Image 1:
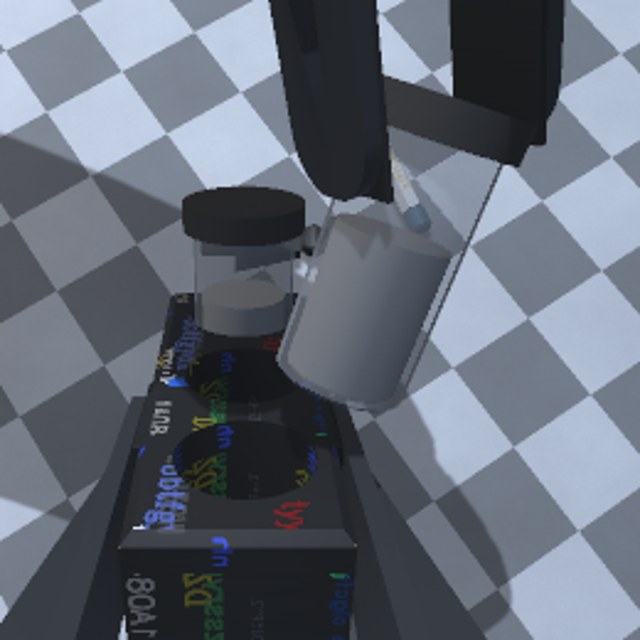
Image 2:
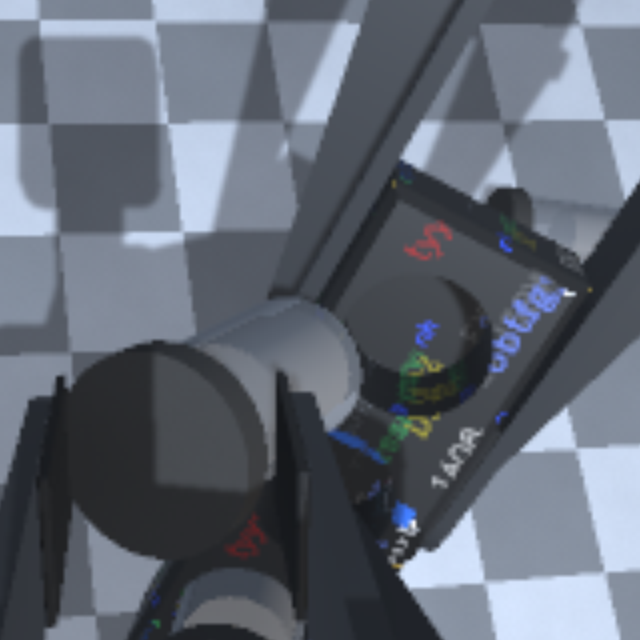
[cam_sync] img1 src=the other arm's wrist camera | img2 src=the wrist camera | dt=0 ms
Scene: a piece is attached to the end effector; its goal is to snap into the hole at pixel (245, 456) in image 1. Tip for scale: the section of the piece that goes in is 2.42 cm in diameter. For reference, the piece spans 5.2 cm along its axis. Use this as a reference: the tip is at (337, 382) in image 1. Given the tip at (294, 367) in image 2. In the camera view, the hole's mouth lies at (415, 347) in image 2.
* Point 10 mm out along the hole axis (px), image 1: (245, 407)
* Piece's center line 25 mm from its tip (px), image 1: (387, 254)
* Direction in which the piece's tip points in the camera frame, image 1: [-0.29, 0.87, 0.39]
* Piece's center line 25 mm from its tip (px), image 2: (231, 405)
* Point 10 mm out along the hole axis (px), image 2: (415, 366)
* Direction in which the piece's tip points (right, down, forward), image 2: [0.47, -0.23, 0.85]
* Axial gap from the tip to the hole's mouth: 9.7 mm
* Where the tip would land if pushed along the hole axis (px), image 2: (299, 348)
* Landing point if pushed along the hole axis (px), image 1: (334, 427)
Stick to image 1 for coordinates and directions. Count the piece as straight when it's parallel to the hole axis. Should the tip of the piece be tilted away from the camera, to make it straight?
Yes
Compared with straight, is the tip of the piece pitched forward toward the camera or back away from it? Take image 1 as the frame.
The tip is pitched forward toward the camera.
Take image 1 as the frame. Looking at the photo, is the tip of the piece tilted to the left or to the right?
To the left.
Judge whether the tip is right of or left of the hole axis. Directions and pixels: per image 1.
Right
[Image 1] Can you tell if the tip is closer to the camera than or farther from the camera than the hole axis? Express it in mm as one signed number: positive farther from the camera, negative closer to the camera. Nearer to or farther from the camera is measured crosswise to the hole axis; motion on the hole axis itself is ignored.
11.5
